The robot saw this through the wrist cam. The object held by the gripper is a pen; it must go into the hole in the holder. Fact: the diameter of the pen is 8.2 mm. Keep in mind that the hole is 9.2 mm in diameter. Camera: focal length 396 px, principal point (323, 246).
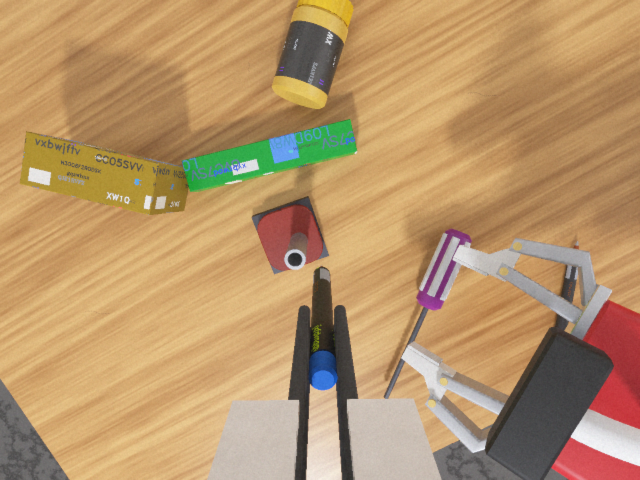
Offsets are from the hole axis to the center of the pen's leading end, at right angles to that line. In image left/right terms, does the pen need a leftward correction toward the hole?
Yes

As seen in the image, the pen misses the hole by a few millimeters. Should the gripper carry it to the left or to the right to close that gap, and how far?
To the left, 15.2 mm

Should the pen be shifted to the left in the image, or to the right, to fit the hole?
It should be shifted to the left.

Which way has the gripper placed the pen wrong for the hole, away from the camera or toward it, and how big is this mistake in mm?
Toward the camera, 10.7 mm.

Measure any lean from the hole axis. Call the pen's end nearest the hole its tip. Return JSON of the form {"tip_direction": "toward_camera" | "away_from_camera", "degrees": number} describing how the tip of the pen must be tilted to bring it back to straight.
{"tip_direction": "away_from_camera", "degrees": 2}
